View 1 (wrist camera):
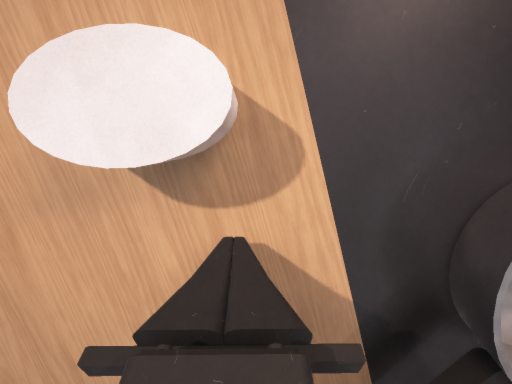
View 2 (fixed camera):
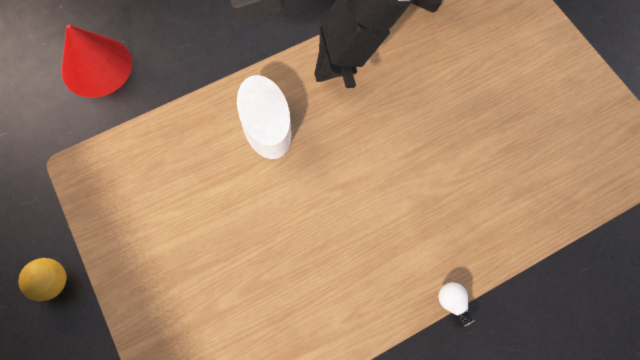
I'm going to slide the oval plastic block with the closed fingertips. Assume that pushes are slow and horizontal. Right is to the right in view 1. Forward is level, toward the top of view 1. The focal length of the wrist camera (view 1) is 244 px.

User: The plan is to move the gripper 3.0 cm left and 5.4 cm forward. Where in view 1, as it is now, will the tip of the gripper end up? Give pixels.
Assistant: [169, 137]

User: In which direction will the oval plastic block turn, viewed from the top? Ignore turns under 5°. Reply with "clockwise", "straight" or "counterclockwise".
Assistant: straight

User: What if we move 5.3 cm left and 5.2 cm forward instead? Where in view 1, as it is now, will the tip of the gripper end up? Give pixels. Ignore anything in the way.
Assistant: [123, 139]

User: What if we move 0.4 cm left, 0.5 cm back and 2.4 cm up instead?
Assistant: [221, 271]
